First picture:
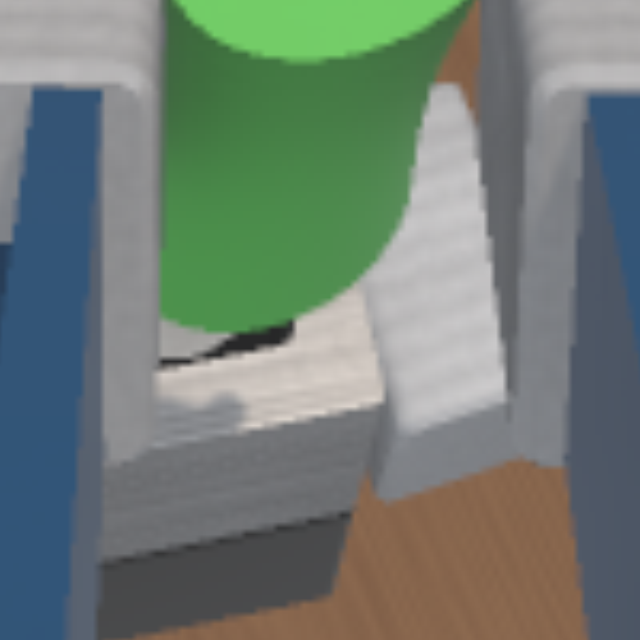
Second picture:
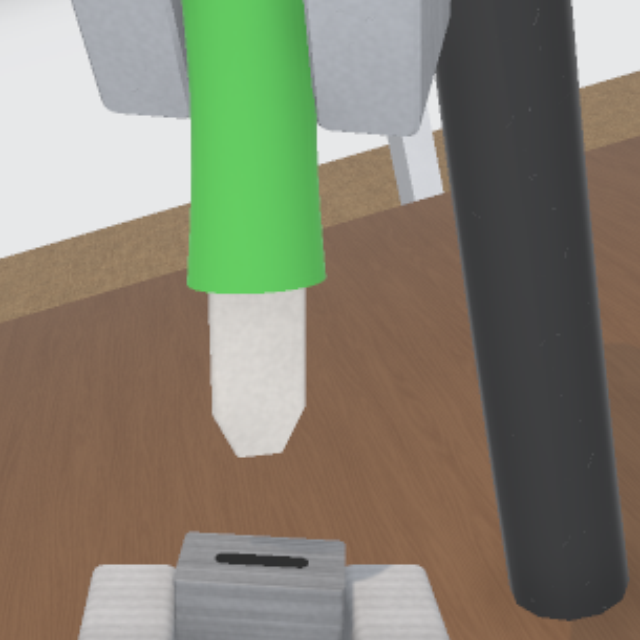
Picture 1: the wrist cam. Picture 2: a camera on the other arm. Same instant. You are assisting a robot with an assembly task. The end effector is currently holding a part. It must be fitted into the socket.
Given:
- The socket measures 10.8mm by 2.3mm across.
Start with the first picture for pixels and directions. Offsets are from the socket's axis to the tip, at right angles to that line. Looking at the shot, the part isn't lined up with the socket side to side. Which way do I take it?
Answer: Left

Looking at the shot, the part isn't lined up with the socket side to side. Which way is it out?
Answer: Right

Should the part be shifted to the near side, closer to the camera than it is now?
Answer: No

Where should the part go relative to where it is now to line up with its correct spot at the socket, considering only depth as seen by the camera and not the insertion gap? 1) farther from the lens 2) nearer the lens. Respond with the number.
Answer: 1

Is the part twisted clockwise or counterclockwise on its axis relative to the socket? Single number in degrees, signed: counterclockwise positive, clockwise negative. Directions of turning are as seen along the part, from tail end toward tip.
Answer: +19

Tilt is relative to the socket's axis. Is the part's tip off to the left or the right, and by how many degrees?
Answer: The left, 2°

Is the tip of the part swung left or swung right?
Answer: It's swung left.

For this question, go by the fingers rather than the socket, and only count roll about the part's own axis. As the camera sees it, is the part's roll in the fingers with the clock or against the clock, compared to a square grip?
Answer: against the clock

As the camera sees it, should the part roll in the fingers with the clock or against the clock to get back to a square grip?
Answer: with the clock

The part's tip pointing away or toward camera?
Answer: away

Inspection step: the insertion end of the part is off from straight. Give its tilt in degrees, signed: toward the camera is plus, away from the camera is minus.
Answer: -2°
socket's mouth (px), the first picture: (199, 340)
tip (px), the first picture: (230, 325)
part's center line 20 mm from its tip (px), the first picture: (264, 202)
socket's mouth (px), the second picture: (261, 560)
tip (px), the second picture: (259, 453)
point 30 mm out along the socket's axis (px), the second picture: (264, 311)
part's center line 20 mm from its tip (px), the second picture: (256, 280)
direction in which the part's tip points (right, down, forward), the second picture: [0.03, 0.94, 0.34]
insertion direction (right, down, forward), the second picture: [0.00, 0.92, 0.39]
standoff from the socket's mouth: 12.0 mm
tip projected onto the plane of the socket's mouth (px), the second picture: (258, 545)
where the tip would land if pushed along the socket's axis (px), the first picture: (221, 396)
